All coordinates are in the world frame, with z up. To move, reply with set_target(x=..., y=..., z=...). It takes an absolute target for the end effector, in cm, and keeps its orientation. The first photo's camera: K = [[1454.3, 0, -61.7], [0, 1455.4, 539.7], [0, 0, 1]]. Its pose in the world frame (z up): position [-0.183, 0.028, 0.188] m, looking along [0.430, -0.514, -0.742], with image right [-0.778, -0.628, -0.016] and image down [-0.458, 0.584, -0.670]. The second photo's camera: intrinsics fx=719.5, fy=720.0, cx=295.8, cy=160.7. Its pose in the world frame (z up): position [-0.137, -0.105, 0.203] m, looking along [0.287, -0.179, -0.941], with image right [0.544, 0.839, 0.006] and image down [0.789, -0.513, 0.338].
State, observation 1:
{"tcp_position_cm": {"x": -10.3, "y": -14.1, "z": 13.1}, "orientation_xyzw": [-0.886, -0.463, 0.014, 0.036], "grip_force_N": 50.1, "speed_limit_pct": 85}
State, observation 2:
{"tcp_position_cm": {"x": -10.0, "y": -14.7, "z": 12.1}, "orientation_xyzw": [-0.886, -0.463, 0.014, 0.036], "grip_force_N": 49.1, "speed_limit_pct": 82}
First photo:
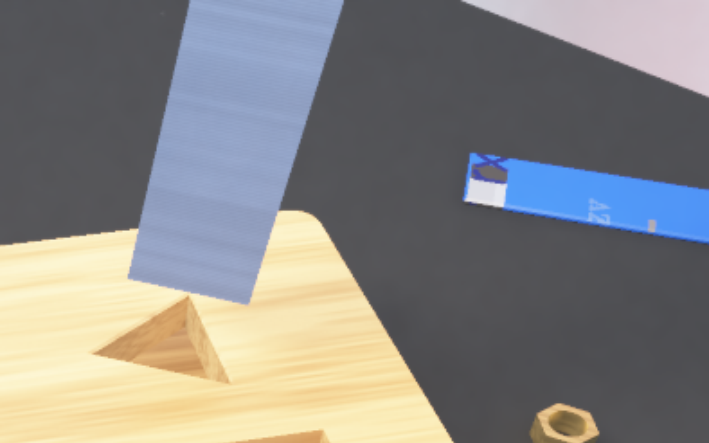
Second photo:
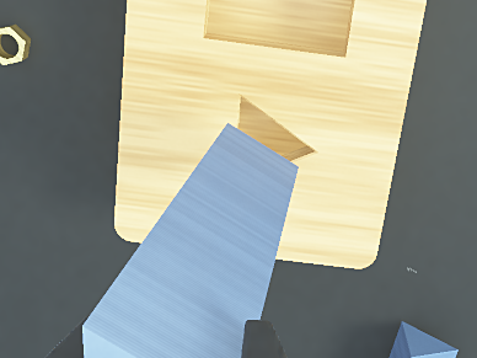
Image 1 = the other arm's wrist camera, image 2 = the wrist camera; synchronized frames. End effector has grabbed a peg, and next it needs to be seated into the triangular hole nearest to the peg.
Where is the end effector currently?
{"x": -10.0, "y": -14.7, "z": 12.1}
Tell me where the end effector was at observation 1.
{"x": -10.3, "y": -14.1, "z": 13.1}
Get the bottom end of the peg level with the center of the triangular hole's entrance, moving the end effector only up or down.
set_target(x=-10.0, y=-14.7, z=10.7)
